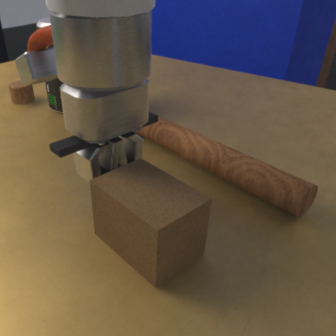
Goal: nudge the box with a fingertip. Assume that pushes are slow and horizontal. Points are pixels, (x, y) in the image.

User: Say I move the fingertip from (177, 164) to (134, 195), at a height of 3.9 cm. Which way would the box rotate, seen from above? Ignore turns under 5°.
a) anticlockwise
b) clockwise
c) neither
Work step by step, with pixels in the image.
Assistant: In the image, it goes mostly left.
The center of mass is at (147, 217). Projected to the push's height, it's at (147, 200).
The push's line passes above the center of mass.
Pushing left, above the center of mass, turns it counterclockwise.
Answer: a
